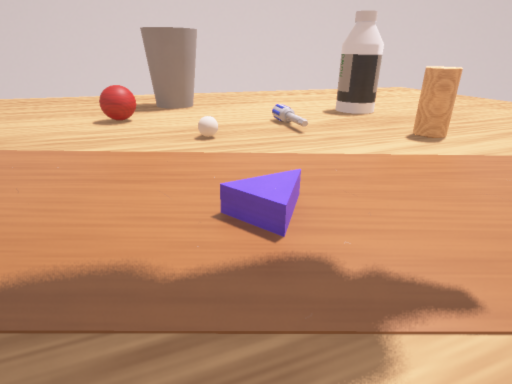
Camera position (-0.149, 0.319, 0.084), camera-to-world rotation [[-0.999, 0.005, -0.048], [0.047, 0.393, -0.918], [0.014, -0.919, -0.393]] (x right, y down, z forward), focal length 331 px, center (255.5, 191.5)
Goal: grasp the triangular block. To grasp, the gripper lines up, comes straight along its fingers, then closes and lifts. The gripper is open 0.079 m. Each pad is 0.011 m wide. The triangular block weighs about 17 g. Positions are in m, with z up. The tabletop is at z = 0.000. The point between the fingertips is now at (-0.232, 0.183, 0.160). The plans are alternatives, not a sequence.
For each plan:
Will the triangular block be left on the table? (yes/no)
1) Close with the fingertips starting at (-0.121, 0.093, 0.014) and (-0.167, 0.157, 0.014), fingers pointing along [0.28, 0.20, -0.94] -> yes
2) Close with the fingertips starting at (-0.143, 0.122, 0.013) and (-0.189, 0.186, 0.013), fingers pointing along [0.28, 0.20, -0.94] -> no
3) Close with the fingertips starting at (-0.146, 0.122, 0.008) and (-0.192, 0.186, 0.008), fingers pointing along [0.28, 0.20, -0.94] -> no
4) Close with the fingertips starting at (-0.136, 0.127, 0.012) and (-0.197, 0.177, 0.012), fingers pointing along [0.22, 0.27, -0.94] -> no
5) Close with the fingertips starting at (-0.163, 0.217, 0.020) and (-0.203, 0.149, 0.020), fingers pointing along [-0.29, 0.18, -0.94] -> yes
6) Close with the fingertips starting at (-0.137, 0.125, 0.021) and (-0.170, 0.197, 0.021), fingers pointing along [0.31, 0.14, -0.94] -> yes
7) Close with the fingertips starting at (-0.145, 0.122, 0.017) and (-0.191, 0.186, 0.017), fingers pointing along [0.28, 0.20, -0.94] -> yes
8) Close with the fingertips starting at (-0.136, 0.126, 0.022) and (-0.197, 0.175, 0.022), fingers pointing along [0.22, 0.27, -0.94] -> yes
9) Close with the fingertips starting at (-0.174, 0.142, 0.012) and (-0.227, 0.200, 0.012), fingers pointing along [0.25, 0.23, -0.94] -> yes
